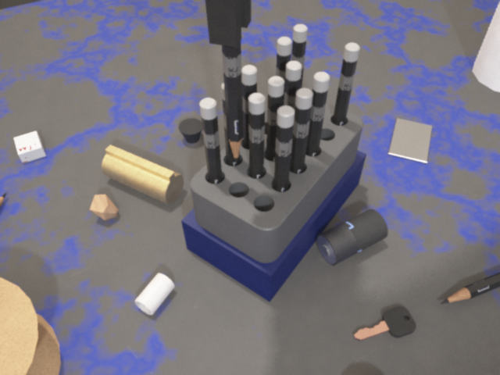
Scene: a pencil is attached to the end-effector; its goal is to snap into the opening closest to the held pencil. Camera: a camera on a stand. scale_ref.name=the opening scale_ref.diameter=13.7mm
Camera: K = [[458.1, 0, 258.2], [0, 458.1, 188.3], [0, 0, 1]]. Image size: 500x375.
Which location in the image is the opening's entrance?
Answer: (238,189)

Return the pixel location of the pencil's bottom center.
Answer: (236,162)

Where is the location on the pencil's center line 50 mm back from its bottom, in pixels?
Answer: (233,100)

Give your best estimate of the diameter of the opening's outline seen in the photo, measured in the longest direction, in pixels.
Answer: 20 px

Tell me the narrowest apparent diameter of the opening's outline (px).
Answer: 15 px

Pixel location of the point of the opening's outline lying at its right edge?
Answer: (249,189)

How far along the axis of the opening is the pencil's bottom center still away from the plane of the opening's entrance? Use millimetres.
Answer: 20 mm

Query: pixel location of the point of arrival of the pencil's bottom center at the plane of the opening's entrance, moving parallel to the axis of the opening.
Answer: (237,183)

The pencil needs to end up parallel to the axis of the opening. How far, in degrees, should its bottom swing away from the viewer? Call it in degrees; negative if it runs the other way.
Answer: 0

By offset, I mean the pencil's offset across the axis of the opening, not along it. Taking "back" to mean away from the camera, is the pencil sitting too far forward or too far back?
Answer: too far back

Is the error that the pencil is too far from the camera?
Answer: Yes

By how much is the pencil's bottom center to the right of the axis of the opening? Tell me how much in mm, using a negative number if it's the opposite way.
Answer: -1
